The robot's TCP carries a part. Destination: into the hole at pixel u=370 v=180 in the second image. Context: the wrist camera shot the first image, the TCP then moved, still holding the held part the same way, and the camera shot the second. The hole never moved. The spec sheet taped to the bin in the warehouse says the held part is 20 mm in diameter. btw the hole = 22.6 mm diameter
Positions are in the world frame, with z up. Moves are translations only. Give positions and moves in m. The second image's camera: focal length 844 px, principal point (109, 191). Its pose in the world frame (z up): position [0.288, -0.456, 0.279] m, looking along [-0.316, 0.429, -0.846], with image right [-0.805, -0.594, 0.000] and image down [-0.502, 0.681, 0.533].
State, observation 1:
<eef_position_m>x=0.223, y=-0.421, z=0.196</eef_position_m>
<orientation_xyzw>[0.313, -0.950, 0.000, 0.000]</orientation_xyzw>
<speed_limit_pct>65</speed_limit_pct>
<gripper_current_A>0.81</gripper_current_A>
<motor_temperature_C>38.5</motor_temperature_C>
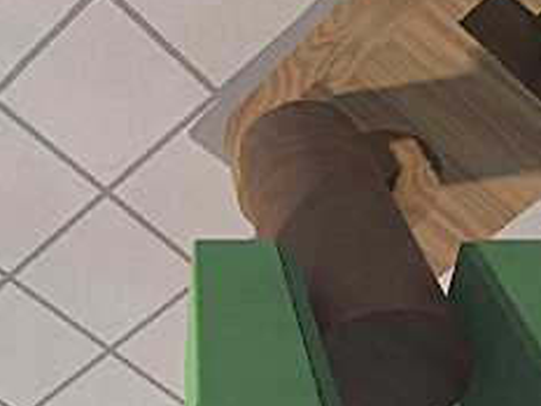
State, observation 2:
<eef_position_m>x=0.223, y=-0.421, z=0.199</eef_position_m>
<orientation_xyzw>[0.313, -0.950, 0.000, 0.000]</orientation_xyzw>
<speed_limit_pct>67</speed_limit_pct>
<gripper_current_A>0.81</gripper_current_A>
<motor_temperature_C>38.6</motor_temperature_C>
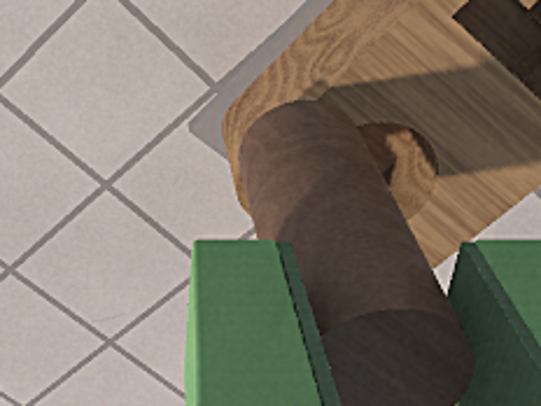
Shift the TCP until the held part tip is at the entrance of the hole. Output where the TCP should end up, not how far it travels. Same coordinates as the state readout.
x=0.208, y=-0.424, z=0.196
